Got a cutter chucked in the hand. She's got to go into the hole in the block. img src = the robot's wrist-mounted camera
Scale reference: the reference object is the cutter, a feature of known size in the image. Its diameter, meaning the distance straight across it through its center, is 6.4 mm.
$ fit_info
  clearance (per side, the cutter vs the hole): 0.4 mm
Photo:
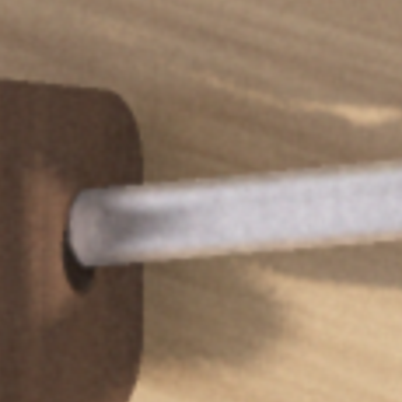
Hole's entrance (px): [83, 248]
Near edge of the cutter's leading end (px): [67, 228]
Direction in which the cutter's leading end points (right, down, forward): [-0.96, 0.13, 0.26]
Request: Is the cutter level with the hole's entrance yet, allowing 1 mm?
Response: Yes
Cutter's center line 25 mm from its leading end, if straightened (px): [363, 221]
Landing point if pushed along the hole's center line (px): [78, 228]
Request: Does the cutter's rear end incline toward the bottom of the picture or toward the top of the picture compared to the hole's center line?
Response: Up
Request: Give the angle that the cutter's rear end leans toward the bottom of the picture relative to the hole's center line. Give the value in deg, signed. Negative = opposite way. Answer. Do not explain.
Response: -3
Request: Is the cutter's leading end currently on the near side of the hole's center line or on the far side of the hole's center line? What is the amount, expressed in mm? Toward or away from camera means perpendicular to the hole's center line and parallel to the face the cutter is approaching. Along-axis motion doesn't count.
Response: Near side, 1.0 mm
